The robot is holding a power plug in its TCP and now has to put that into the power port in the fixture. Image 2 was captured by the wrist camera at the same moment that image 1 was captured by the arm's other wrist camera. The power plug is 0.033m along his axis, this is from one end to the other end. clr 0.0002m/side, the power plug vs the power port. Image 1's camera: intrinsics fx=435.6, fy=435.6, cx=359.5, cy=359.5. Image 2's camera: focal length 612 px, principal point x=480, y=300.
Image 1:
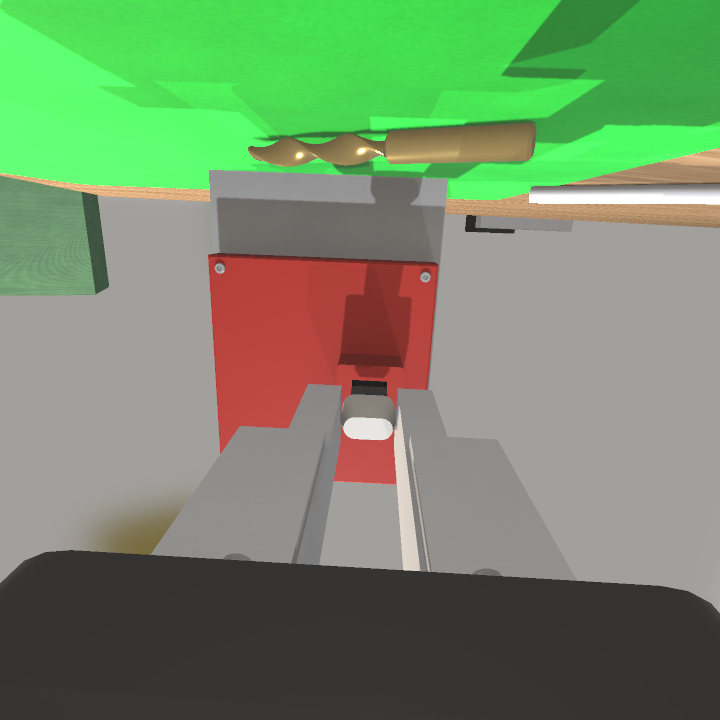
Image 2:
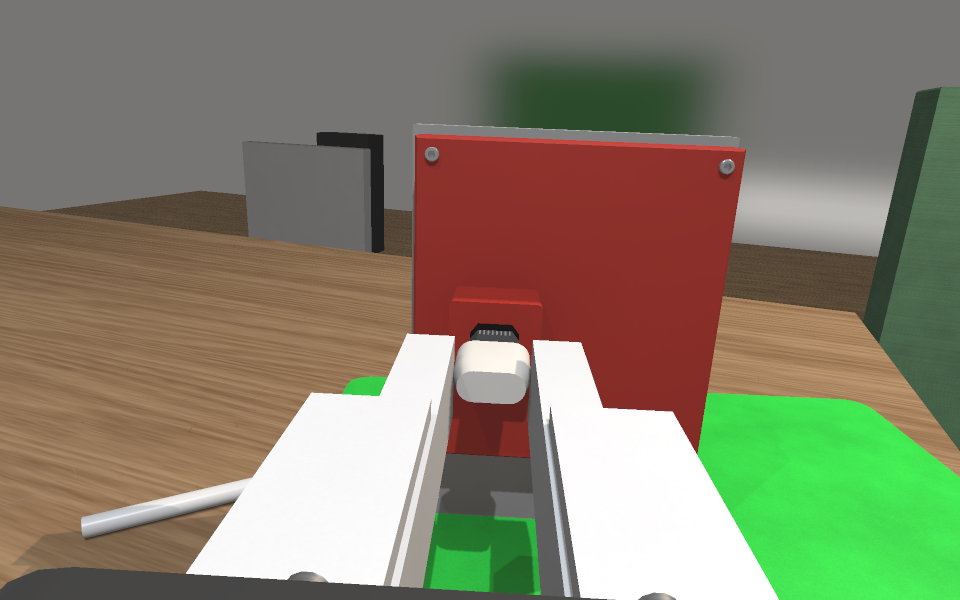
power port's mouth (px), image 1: x=369, y=389
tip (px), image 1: x=368, y=394
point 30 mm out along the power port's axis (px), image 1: x=368, y=418
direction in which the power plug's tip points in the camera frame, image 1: [0.03, -0.29, 0.96]
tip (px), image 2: x=494, y=341
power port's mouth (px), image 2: x=494, y=335
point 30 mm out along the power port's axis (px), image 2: x=492, y=375
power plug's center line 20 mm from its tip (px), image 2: x=492, y=368
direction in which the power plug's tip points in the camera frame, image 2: [0.05, -0.28, 0.96]
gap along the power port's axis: 6 mm
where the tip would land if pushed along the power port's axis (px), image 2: x=494, y=335
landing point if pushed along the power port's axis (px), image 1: x=369, y=389

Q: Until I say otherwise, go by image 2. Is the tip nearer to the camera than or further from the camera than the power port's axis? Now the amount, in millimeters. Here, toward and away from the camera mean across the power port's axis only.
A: 0 mm

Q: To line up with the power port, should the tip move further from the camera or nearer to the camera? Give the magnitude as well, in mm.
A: 0 mm

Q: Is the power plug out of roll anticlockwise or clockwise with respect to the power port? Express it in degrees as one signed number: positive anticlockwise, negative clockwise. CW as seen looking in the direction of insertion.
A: 0

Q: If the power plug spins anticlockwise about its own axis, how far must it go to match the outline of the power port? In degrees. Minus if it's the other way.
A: 0

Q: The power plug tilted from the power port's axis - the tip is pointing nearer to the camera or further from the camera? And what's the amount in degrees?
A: 0°

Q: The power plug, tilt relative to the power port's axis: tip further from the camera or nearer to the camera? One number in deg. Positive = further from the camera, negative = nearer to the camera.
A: 0
